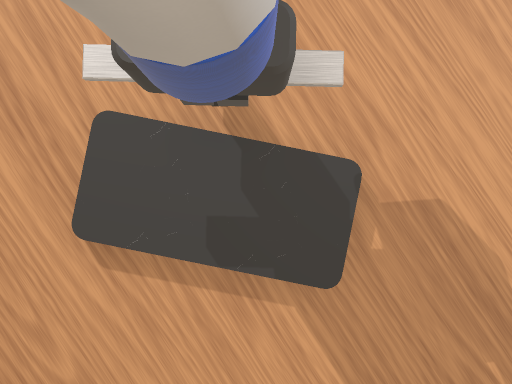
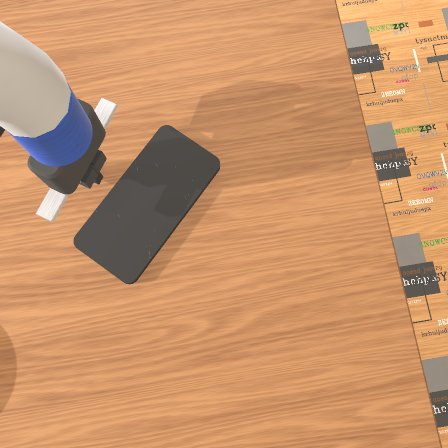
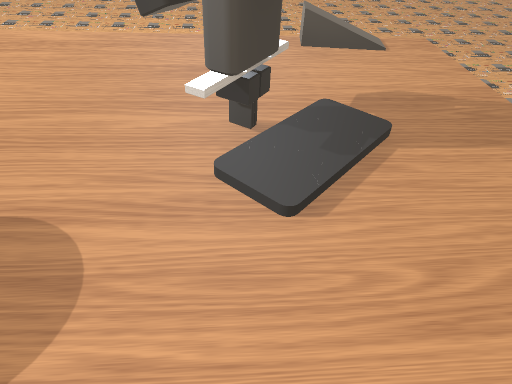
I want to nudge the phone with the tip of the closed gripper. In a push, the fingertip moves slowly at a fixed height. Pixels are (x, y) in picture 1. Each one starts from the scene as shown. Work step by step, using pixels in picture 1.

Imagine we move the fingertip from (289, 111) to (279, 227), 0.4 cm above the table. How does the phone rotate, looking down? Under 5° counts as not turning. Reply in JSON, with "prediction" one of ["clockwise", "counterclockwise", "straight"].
Center of mass: (217, 199)
Looking along the push, its line passes 3.4 cm left of the center of mass.
Pushing on the left turns it clockwise.
Answer: {"prediction": "clockwise"}

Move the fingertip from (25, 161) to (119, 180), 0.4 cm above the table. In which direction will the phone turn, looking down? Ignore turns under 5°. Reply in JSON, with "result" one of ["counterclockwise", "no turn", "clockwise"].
Center of mass: (217, 199)
Looking along the push, its line passes 0.1 cm right of the center of mass.
That leaves almost no lever to turn it.
Answer: {"result": "no turn"}

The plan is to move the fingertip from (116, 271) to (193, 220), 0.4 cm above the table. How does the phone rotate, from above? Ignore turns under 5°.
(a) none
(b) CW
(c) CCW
Center of mass: (217, 199)
Looking along the push, its line passes 0.2 cm right of the center of mass.
The fingertip meets that side 45° from head-on, so it slides along it, and the force ends up left of the center of mass.
That turns it clockwise.
Answer: b
